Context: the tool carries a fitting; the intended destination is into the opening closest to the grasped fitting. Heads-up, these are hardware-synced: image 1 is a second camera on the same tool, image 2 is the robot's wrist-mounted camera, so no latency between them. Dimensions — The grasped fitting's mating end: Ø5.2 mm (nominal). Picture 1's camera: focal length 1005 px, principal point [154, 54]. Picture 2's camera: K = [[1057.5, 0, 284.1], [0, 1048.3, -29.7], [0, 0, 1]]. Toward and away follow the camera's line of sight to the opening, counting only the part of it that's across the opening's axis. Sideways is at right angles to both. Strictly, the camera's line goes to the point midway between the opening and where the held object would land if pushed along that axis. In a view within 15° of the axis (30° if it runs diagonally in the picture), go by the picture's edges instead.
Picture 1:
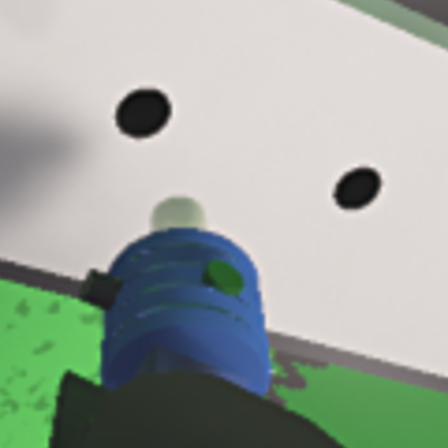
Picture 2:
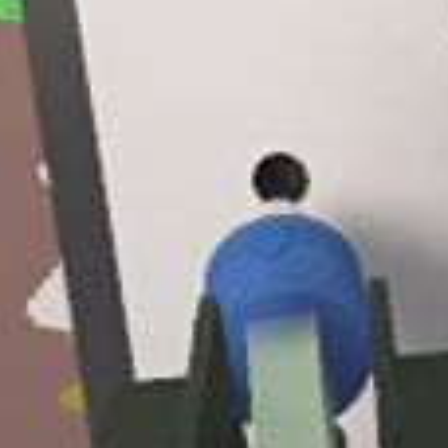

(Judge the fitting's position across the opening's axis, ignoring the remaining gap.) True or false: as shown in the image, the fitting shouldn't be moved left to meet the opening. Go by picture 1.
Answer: True
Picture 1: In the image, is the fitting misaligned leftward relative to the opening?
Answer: Yes
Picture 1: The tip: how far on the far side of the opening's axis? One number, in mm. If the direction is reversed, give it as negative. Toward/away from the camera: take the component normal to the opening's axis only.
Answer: 1.6
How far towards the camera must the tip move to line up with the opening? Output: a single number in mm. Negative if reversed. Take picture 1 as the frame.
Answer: 1.6
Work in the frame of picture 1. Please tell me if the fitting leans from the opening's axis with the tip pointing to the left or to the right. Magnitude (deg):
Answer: Right, 15°
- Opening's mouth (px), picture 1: [143, 113]
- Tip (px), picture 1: [178, 218]
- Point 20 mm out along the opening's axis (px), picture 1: [202, 226]
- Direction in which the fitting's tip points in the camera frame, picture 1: [0.00, -0.48, 0.88]
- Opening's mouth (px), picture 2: [280, 180]
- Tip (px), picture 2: [278, 226]
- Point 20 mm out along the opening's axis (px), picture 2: [245, 249]
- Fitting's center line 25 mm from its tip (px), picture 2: [294, 419]
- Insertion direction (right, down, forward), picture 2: [0.14, -0.09, 0.99]
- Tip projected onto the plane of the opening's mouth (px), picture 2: [301, 175]
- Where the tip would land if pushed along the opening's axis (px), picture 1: [136, 132]
